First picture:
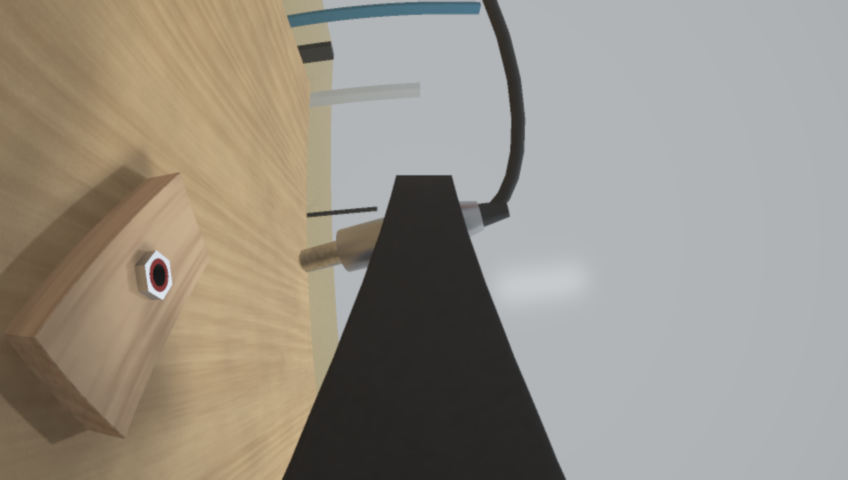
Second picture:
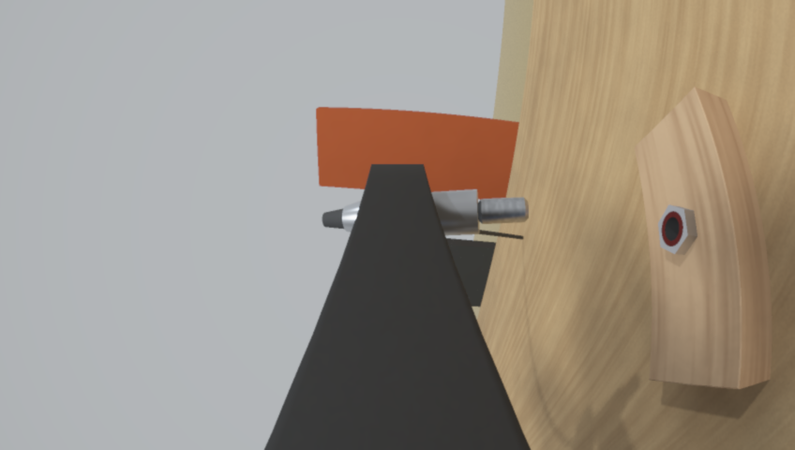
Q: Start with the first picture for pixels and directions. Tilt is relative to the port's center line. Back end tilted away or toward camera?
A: toward
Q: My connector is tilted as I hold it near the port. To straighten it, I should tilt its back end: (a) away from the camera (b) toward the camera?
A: a
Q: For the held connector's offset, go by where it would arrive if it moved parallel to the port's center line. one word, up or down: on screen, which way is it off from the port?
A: up
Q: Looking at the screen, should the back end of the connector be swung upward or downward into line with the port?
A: downward
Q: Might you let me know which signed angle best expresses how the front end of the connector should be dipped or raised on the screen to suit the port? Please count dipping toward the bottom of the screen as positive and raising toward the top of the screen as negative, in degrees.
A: -9°
